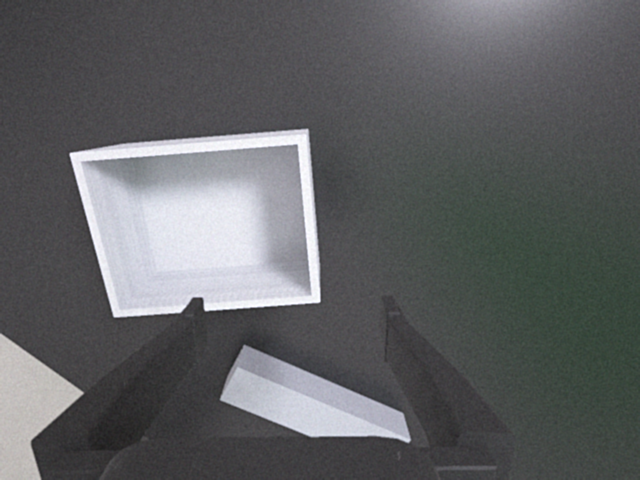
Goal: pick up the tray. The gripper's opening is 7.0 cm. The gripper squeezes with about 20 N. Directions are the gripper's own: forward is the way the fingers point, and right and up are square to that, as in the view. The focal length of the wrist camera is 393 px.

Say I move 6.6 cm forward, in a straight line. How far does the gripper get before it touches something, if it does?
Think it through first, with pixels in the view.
Path of the gripper's tip: [293, 319] to [299, 260]
Height above the table: 10.8 cm to 4.2 cm
Nothing is in the way.
Answer: All the way

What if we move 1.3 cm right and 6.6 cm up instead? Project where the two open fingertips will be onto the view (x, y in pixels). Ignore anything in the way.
[224, 154] and [423, 153]

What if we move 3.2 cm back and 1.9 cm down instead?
[187, 417] and [391, 415]

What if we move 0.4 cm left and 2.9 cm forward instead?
[213, 289] and [361, 288]

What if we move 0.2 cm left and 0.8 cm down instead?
[204, 338] and [374, 336]

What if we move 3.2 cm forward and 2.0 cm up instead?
[220, 246] and [371, 245]

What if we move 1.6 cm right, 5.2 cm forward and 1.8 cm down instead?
[263, 300] and [392, 299]

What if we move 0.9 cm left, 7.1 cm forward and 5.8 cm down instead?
[232, 344] and [344, 343]

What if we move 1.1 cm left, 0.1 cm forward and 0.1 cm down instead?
[180, 322] and [351, 320]
